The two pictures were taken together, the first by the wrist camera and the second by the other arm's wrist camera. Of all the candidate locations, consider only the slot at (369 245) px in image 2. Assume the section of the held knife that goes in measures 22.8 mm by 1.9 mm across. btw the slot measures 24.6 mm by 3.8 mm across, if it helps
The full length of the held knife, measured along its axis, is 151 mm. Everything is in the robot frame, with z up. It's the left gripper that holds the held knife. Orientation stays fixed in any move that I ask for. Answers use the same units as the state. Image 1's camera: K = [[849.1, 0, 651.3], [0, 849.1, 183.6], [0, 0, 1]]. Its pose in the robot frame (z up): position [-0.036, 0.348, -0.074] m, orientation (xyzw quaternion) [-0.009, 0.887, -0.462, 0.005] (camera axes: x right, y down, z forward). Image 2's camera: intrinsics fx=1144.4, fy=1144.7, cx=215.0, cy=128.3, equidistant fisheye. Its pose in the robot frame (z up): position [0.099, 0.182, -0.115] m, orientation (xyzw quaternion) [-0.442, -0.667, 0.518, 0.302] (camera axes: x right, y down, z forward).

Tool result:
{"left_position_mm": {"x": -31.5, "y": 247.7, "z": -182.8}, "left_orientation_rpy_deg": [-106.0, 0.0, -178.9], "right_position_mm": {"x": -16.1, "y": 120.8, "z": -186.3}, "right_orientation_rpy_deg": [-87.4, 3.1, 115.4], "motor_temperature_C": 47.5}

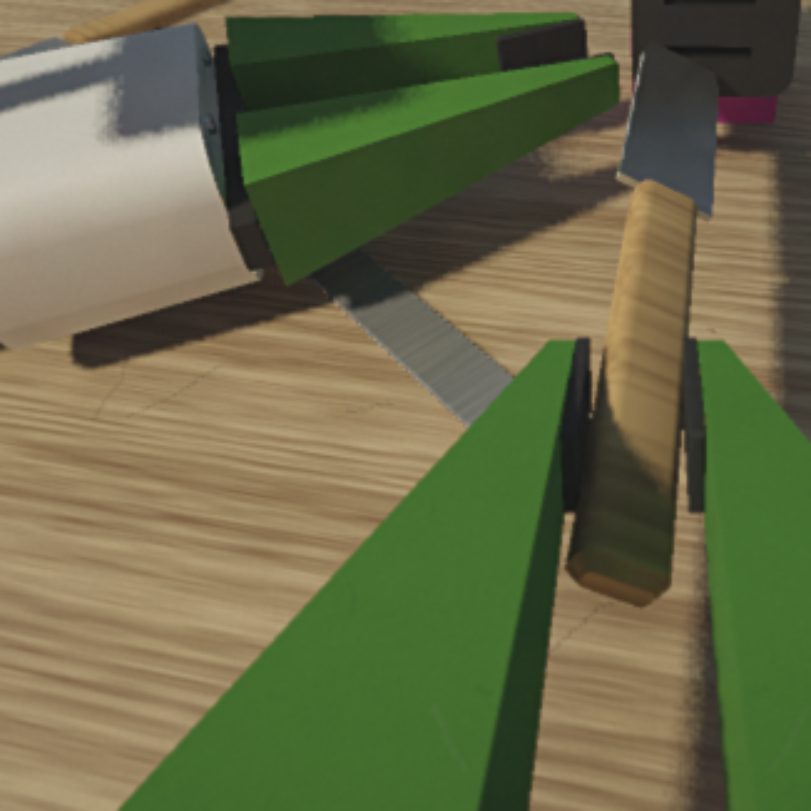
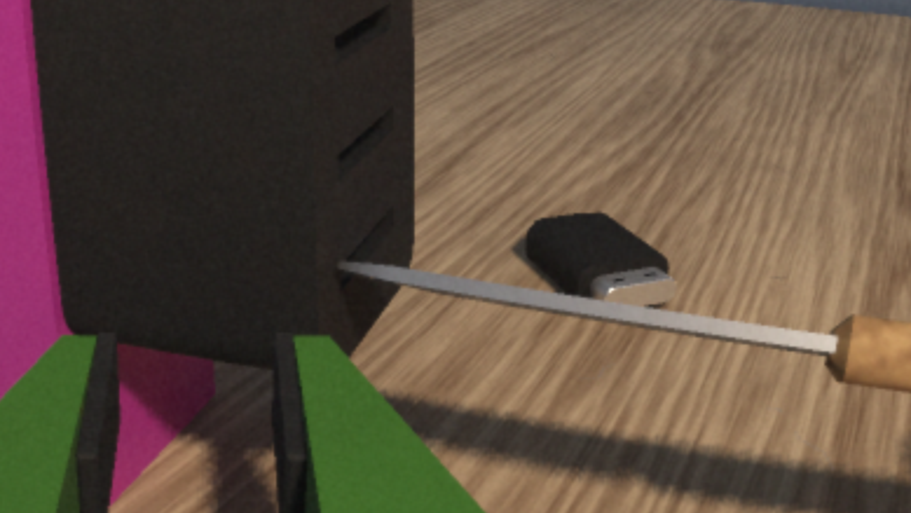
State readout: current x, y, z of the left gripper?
{"x": -31.5, "y": 247.7, "z": -182.8}
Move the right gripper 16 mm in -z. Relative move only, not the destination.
{"x": 0.0, "y": 0.0, "z": -16.0}
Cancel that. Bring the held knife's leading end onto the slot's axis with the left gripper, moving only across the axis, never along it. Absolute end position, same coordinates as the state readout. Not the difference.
{"x": -38.7, "y": 247.7, "z": -181.9}
